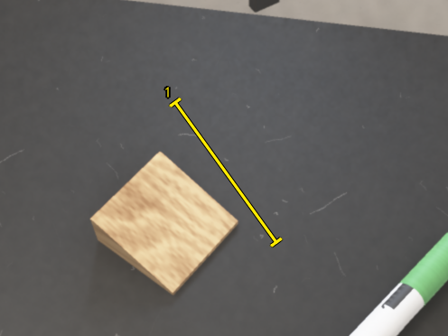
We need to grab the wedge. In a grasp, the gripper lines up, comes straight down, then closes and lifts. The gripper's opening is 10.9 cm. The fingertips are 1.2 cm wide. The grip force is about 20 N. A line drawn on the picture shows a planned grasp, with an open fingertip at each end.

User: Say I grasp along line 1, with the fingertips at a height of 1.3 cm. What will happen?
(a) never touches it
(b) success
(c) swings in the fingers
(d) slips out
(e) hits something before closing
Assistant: a
